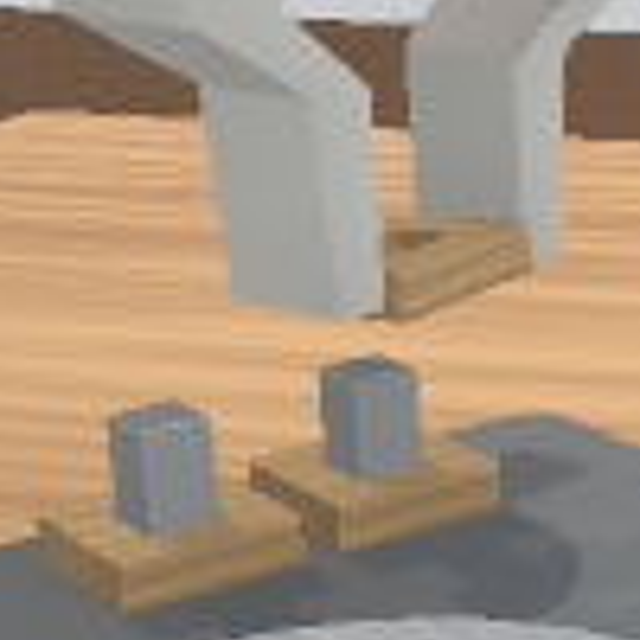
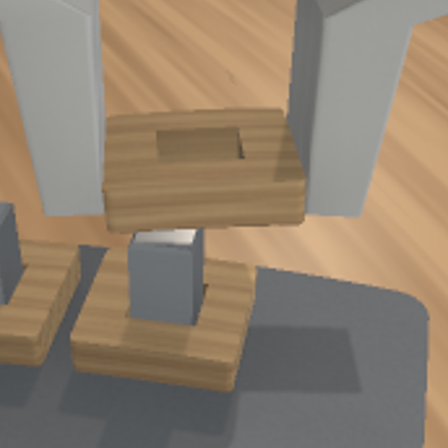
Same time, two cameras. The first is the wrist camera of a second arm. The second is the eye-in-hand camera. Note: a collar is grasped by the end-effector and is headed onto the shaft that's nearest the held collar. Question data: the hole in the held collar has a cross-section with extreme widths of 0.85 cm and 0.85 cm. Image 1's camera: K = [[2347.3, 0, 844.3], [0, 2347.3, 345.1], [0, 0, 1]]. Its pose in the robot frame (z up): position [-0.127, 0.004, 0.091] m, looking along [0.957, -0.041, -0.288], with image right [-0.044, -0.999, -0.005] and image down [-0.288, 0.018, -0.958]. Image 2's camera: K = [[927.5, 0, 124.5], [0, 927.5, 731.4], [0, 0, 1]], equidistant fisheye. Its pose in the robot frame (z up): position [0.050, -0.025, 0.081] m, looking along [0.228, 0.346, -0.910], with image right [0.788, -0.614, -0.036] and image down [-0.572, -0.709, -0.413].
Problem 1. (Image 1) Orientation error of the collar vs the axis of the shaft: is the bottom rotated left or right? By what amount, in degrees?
Right, 6°

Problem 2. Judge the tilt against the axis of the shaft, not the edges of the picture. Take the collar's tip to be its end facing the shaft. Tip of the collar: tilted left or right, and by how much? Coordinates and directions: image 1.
Right by 6°

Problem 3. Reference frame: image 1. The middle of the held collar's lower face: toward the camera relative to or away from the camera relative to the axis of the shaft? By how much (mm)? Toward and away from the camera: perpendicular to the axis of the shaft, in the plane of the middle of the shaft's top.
Away, 0.4 mm

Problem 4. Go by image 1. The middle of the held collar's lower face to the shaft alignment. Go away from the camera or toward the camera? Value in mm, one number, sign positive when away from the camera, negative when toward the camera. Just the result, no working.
-0.4

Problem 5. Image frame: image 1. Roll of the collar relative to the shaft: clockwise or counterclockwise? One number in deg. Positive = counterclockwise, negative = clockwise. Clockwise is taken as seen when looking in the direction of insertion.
+13
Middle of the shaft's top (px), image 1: (367, 366)
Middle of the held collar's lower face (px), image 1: (406, 290)
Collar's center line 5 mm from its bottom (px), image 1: (398, 243)
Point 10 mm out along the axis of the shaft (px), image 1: (360, 272)
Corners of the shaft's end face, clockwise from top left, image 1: (324, 365), (378, 353), (410, 367), (355, 379)
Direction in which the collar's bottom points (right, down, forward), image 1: [0.11, 0.95, 0.29]
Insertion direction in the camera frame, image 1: [0.01, 0.96, 0.29]
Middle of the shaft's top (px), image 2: (166, 230)
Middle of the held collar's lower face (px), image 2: (201, 186)
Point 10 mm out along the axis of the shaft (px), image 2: (166, 156)
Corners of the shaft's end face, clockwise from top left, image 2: (145, 213), (199, 219), (189, 249), (132, 243)
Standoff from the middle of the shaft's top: 7.8 mm
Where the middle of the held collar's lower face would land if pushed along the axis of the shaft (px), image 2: (200, 243)
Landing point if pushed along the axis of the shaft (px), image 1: (410, 362)
